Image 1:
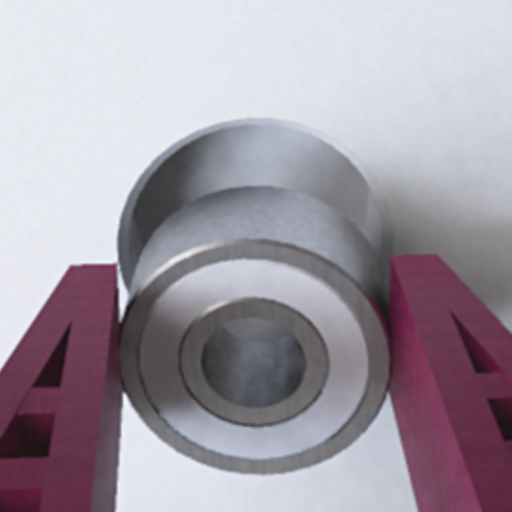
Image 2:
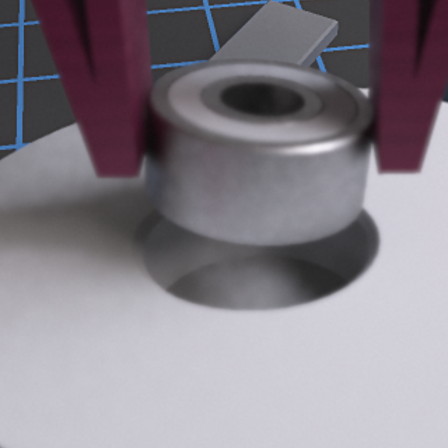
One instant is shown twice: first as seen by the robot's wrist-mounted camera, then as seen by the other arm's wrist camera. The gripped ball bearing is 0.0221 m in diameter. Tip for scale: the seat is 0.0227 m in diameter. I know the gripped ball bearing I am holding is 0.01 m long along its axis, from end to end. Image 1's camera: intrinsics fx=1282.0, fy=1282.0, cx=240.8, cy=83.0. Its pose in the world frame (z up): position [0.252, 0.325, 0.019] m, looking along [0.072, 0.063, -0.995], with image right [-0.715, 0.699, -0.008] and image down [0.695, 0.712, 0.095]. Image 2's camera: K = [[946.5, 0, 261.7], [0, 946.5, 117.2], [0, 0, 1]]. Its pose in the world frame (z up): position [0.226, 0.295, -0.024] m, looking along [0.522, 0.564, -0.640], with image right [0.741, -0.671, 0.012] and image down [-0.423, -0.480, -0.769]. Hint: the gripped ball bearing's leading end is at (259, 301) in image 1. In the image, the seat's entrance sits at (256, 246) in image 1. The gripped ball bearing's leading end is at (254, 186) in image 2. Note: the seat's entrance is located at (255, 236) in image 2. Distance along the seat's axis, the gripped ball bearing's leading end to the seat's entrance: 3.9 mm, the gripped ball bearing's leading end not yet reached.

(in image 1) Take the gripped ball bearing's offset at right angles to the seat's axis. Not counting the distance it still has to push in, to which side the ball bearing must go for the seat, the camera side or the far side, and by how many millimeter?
To the camera side, 3 mm.
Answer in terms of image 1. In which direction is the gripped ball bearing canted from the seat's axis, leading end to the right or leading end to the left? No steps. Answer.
right
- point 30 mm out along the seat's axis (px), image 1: (280, 456)
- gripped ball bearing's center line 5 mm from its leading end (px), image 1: (256, 332)
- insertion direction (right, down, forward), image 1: [-0.04, -0.35, 0.94]
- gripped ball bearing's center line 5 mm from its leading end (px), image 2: (258, 141)
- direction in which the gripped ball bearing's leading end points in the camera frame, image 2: [-0.08, 0.91, 0.41]
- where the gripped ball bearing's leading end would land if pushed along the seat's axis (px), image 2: (255, 219)
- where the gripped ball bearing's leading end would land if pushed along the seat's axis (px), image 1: (257, 278)
